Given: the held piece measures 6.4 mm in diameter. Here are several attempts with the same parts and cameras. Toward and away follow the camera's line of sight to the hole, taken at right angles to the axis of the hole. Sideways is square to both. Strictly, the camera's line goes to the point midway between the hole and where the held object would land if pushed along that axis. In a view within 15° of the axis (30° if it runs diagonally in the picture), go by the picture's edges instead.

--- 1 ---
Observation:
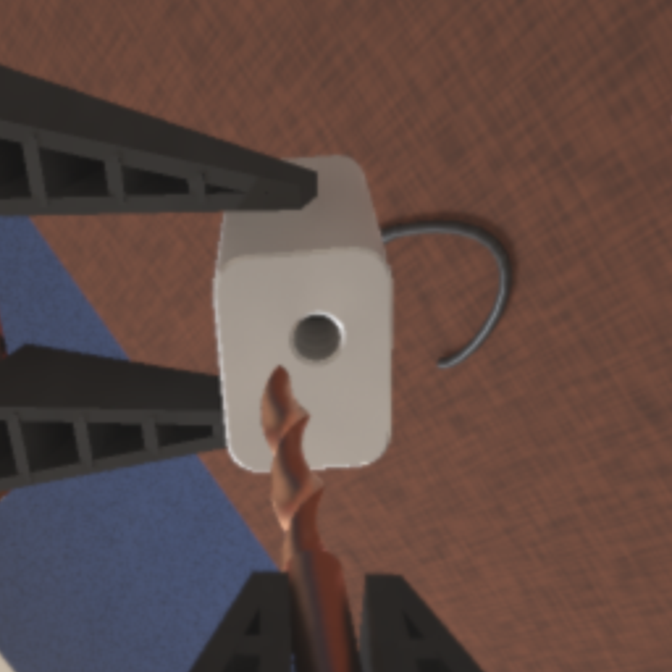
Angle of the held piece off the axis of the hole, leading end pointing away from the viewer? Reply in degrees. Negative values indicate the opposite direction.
-6

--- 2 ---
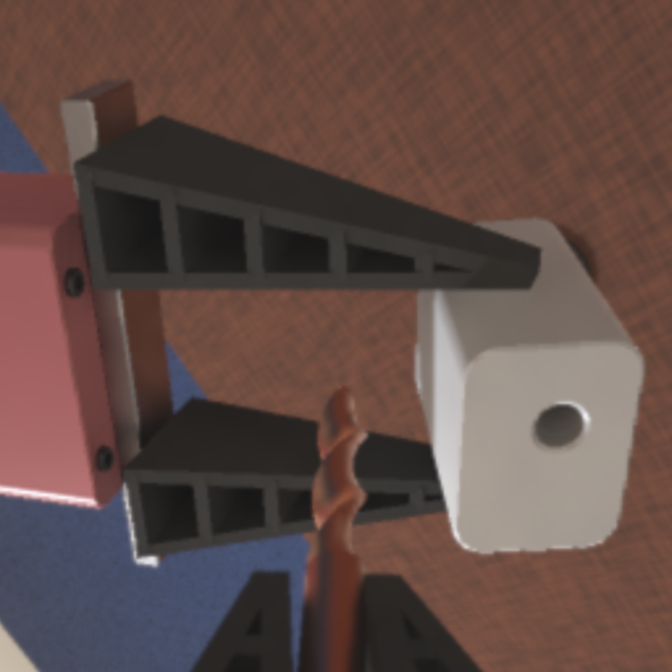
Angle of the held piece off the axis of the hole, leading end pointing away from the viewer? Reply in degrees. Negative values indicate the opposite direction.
2

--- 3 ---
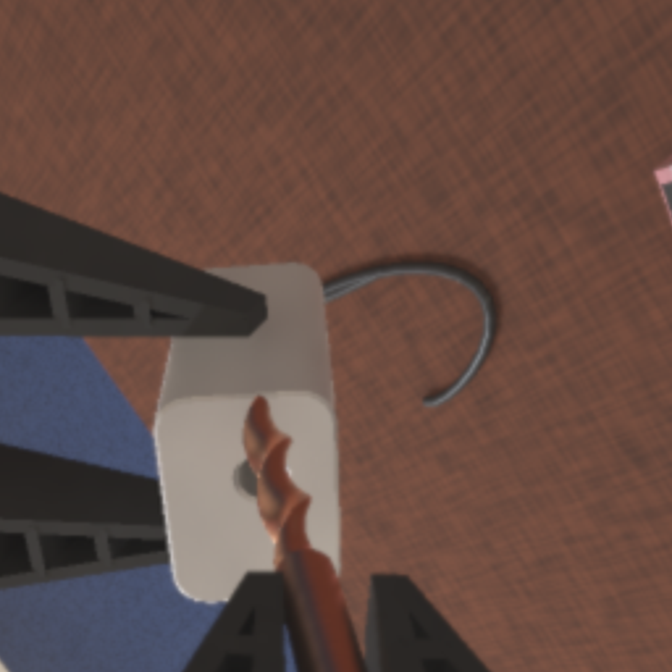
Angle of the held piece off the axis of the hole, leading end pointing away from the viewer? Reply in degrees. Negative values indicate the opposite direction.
1

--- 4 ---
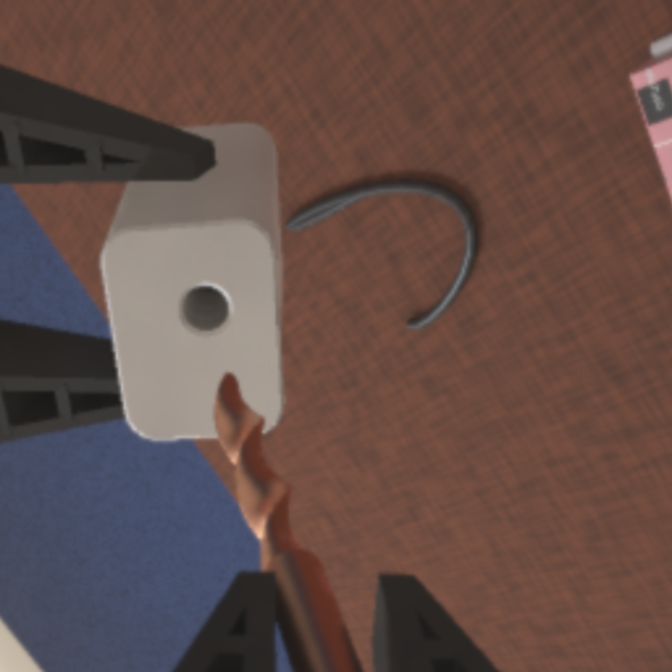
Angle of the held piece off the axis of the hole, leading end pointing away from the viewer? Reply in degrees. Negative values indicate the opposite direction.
-1

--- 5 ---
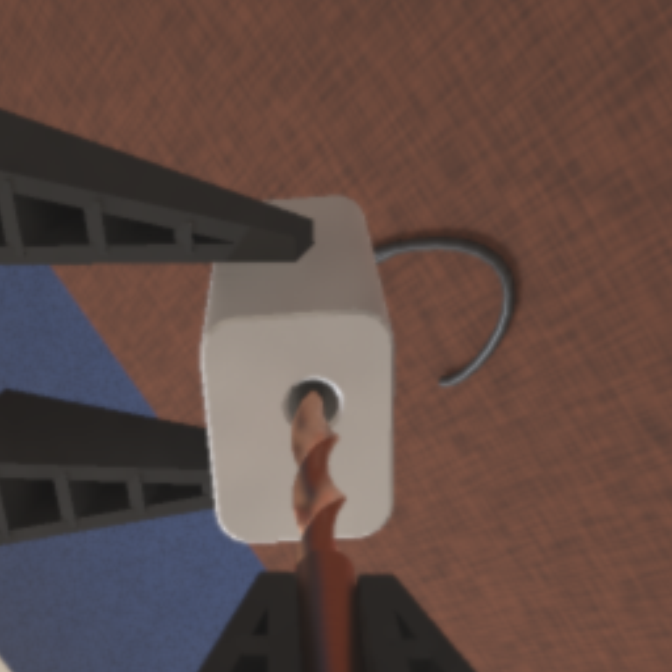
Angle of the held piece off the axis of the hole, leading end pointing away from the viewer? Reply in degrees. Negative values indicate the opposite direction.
0

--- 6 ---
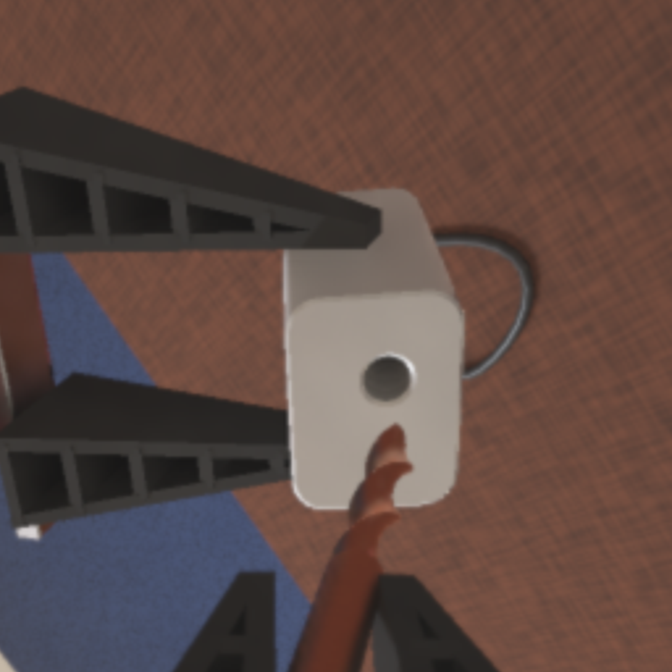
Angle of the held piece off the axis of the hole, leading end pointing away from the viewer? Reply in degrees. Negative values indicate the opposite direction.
9

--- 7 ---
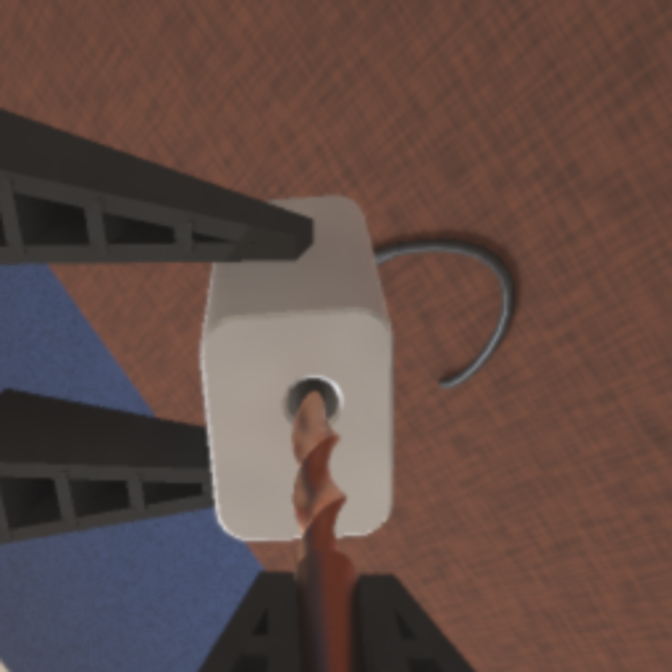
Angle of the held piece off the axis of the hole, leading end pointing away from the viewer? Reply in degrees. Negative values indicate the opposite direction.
0
